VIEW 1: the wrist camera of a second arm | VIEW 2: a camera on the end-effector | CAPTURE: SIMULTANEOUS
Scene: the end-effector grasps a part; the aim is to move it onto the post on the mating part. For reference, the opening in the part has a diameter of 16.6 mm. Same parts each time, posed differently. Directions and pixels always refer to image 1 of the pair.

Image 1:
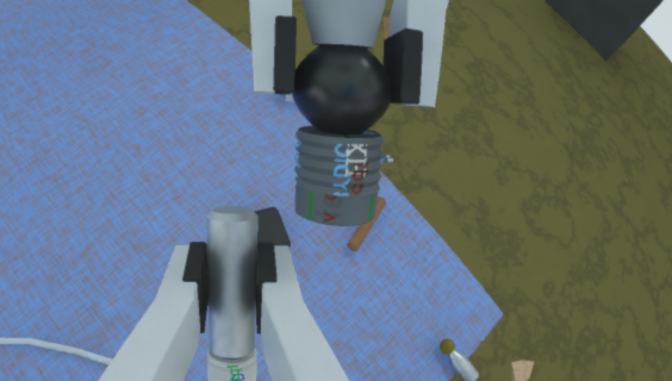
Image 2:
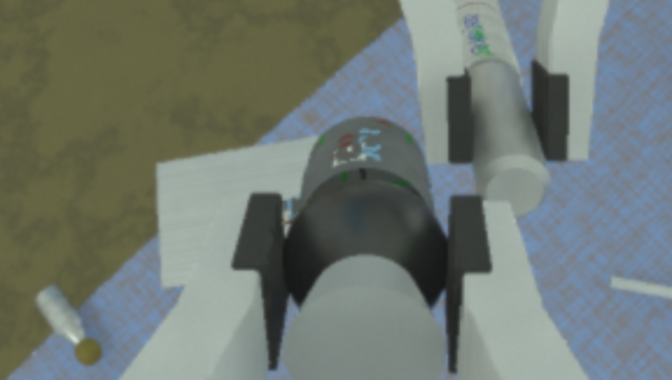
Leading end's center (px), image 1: (335, 211)
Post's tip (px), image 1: (232, 209)
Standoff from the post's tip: 2 mm

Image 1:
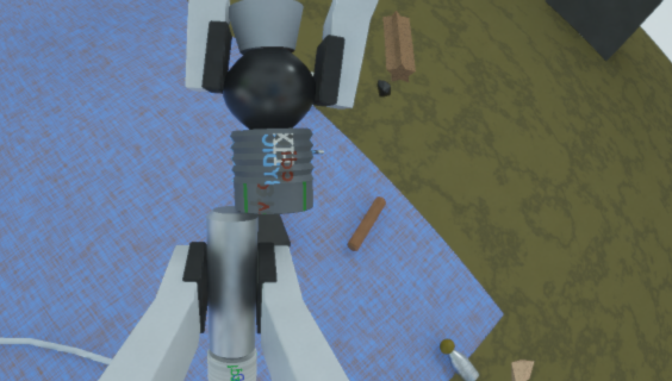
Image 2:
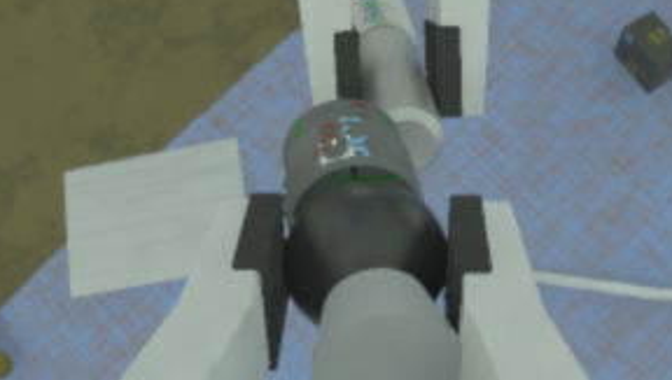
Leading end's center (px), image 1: (274, 207)
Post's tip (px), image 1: (232, 209)
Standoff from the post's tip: 1 mm

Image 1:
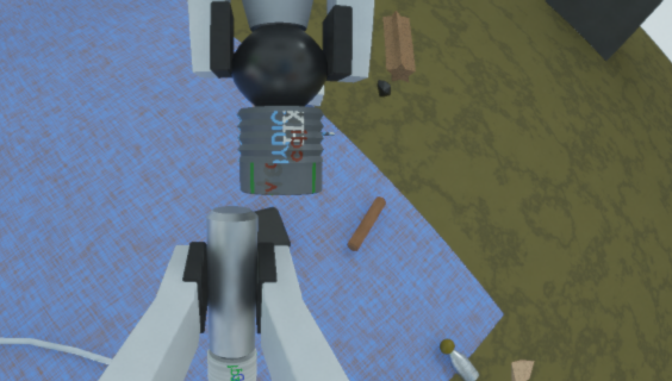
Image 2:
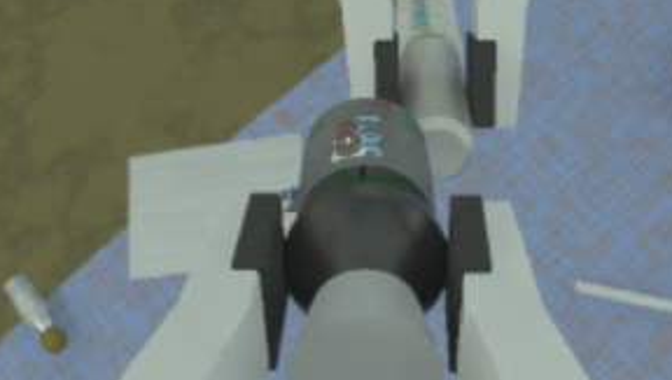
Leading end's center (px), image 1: (281, 190)
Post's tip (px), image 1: (232, 209)
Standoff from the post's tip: 7 mm

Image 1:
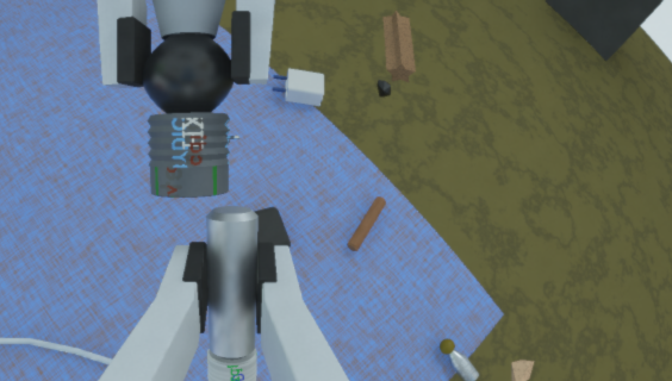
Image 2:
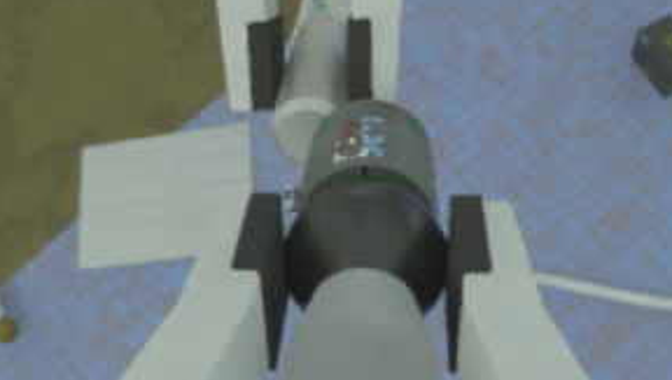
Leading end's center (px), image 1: (189, 191)
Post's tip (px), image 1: (232, 209)
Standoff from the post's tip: 6 mm
